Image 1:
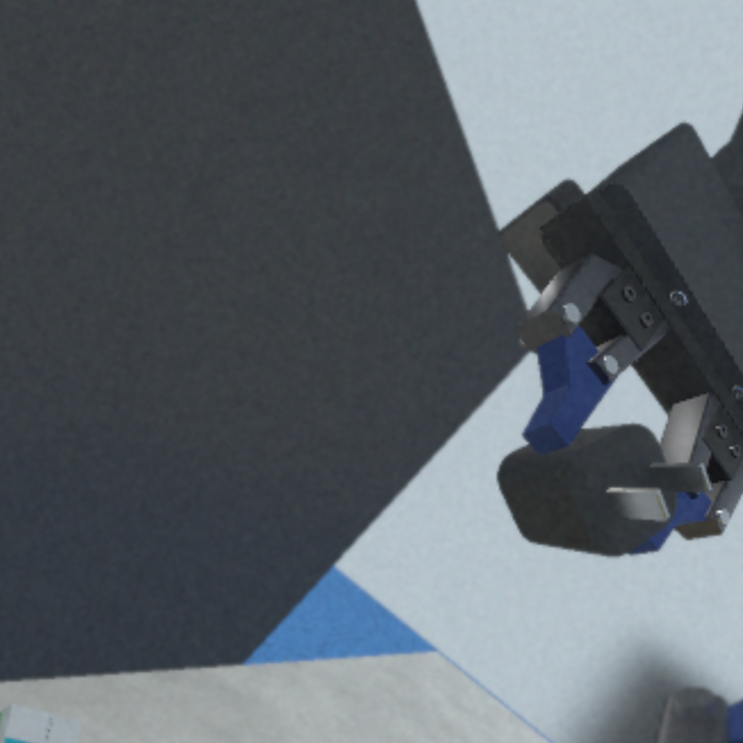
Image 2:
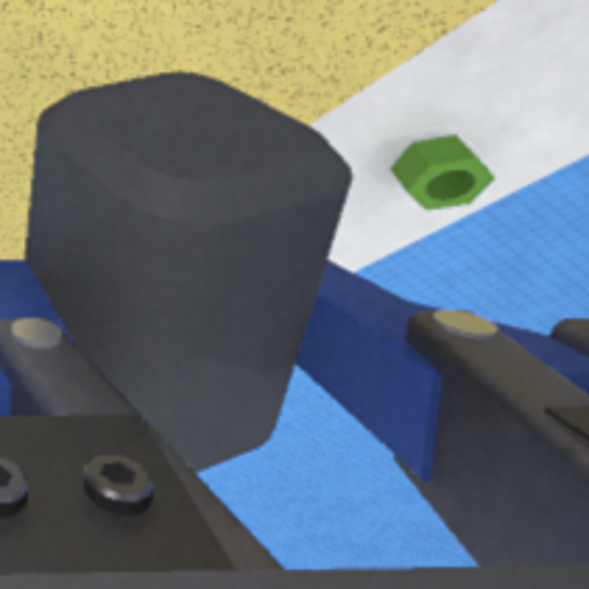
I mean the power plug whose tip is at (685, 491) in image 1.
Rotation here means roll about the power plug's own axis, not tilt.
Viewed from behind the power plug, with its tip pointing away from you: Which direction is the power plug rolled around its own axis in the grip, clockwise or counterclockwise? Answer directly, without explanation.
counterclockwise
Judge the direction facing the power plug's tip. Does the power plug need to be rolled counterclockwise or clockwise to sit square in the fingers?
counterclockwise
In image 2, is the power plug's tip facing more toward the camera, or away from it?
away
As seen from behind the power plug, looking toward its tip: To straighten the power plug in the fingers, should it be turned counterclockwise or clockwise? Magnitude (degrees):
clockwise, 20°
